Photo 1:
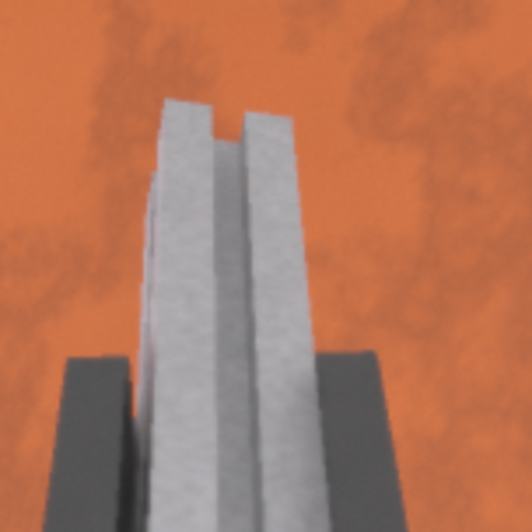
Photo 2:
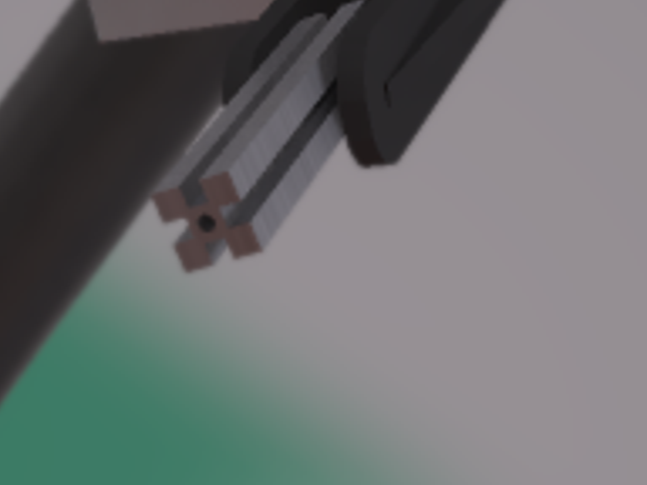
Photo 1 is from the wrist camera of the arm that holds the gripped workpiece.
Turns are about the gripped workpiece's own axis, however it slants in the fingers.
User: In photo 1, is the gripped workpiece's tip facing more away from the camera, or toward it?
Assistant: Away

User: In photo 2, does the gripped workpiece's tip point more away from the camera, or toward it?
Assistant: Toward

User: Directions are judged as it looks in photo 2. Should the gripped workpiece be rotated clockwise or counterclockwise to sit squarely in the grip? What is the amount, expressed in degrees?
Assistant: Clockwise, 10 degrees

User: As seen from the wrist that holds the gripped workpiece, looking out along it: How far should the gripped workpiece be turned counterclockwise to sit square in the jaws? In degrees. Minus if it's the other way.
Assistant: 10
